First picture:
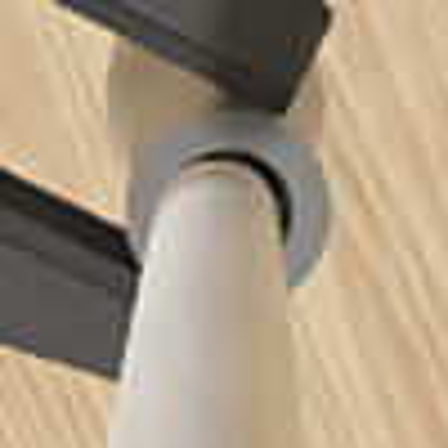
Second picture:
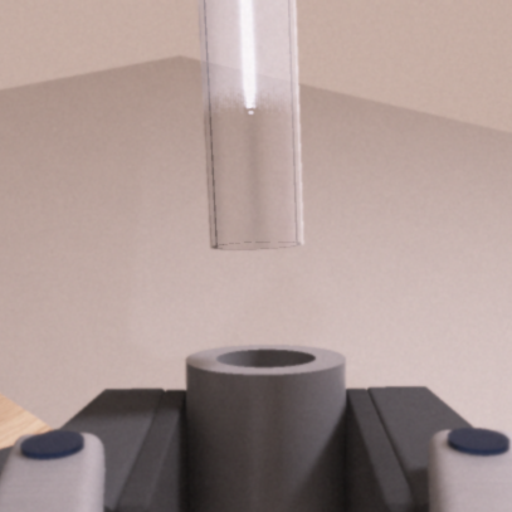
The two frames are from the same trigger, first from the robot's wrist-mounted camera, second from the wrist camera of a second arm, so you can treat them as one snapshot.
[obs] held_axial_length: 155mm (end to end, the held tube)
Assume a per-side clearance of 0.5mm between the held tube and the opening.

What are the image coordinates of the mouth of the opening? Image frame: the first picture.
x=228, y=212
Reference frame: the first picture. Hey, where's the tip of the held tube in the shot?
x=216, y=220
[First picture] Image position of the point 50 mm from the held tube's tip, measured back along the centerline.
x=211, y=337
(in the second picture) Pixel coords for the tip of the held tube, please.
x=256, y=245
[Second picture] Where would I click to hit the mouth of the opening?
x=265, y=357
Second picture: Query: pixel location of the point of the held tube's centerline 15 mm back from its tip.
x=250, y=89
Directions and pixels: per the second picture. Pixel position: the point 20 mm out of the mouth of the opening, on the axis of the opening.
x=264, y=161
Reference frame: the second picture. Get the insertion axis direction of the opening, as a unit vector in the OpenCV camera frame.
[0.00, 0.99, 0.11]
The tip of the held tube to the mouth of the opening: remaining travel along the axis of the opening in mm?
11.6 mm
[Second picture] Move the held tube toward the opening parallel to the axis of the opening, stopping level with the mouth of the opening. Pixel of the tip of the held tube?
x=257, y=361
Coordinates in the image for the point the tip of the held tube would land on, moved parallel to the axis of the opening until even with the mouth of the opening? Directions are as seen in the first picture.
x=213, y=194
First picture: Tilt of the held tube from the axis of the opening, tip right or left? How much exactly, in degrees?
Right, 1°
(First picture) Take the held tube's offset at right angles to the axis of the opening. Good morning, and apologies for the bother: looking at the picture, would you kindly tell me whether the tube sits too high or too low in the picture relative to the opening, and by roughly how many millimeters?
Too high, by 1.5 mm
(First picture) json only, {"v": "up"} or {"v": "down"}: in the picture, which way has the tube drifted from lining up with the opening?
{"v": "up"}
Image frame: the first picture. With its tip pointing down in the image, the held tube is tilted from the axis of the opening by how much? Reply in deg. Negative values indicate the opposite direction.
3
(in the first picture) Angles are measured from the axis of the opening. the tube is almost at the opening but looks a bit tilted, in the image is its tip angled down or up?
its tip is angled down.
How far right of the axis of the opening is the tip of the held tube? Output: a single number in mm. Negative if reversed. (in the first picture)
-1.2
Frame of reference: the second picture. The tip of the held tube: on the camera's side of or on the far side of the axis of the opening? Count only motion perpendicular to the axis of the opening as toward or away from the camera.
Camera's side
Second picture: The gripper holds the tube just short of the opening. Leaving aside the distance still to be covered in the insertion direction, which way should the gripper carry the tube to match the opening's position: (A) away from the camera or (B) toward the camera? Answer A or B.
A
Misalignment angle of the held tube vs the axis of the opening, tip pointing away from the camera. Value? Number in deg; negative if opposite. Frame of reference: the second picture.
2
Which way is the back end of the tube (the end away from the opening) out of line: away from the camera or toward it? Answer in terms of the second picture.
Toward it
